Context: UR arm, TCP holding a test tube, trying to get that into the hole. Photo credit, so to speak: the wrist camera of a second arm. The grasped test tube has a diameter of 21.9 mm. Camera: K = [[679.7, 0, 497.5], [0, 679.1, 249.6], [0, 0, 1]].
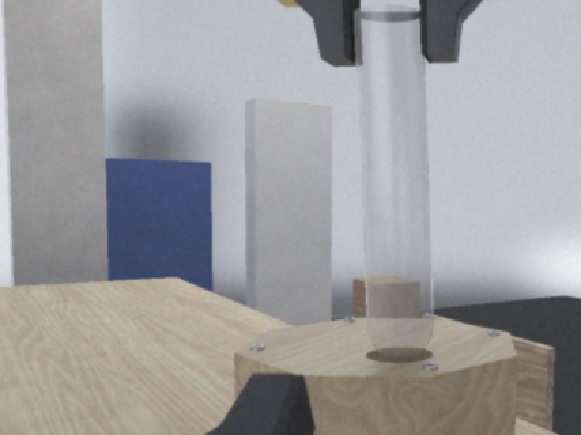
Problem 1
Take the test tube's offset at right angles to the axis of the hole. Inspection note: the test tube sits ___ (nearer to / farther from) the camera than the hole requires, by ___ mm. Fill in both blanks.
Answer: Nearer to, 5.8 mm
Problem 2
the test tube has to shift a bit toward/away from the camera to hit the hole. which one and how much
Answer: away, 5.8 mm
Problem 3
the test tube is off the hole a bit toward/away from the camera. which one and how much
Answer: toward, 5.8 mm
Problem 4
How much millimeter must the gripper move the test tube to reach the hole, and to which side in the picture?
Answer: 0.8 mm to the left
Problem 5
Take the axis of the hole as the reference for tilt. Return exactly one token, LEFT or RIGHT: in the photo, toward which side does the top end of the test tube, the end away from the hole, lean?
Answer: LEFT
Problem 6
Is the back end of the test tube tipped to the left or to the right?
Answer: left
